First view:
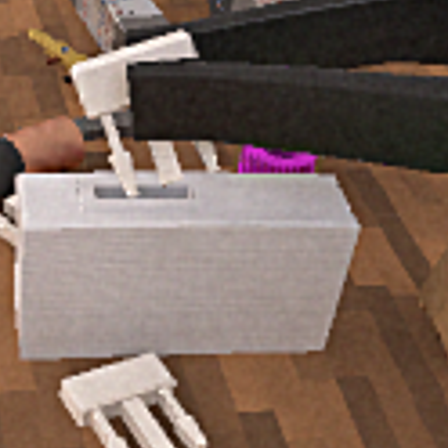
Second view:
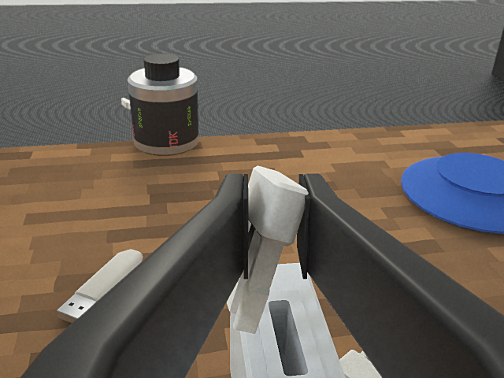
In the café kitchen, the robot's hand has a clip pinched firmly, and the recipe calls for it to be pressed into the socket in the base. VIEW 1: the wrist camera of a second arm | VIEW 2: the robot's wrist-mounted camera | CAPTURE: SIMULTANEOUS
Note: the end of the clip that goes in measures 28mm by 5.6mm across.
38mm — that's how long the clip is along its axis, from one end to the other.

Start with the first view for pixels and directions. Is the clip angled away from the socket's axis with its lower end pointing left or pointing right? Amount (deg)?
24 degrees right
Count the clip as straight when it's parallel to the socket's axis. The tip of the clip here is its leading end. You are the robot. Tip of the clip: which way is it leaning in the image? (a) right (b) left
a
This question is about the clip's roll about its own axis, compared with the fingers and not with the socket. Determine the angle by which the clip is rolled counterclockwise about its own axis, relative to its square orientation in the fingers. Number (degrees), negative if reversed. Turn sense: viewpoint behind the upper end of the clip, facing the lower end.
11
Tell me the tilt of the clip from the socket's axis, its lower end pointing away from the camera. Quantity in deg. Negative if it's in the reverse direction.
-14
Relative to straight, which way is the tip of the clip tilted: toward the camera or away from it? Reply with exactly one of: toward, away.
toward
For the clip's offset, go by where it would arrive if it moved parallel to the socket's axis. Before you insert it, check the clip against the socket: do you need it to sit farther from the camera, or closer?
Farther
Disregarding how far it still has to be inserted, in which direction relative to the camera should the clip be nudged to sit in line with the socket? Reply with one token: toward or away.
away
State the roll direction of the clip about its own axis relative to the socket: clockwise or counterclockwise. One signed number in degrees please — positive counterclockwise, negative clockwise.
-1
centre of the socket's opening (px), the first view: (144, 192)
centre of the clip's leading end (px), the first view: (172, 180)
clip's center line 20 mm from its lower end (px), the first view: (149, 111)
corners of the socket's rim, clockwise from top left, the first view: (92, 185), (191, 185), (196, 198), (95, 199)
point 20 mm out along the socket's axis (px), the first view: (151, 133)
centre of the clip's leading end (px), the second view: (237, 311)
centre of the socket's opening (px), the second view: (286, 334)
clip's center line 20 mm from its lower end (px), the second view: (259, 240)
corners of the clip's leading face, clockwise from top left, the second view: (221, 291), (240, 295), (255, 334), (234, 329)
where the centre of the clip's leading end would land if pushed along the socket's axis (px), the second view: (236, 348)
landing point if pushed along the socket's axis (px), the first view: (166, 222)
